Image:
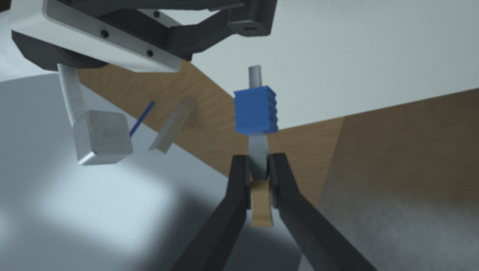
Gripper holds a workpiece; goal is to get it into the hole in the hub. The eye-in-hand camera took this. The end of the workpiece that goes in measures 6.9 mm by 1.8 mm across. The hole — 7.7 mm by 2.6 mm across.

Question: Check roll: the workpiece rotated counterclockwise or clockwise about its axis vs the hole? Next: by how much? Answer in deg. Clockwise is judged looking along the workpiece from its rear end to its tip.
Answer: Hard to tell from this view: probably between 23.0° clockwise and 11.0° counterclockwise. A closer look or another angle would help.
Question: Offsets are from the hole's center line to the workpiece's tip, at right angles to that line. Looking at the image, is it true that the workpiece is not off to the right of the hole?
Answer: No
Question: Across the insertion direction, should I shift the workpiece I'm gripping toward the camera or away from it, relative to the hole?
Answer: I should shift it toward the camera.
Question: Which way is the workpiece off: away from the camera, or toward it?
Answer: away
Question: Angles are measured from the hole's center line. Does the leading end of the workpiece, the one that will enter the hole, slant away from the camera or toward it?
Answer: away
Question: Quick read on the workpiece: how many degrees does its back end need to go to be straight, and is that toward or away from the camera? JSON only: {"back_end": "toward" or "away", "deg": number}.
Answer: {"back_end": "away", "deg": 9.9}
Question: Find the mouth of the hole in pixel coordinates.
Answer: [250, 28]
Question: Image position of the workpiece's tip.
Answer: [254, 66]
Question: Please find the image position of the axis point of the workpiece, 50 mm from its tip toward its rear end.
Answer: [259, 167]
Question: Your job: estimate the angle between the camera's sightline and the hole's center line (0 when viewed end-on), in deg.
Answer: 68.3°
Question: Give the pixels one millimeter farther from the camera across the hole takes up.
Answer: 0.9
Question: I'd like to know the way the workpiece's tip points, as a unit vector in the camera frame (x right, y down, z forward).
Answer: [-0.04, -0.99, 0.14]
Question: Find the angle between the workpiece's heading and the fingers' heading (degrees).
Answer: 51.3°
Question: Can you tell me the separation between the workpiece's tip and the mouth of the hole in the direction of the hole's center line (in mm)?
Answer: 14.7 mm
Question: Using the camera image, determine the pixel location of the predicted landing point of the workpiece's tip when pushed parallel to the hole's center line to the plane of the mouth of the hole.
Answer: [259, 37]
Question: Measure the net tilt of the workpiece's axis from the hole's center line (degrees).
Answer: 16.9°
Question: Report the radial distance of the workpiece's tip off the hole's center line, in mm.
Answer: 9.7 mm
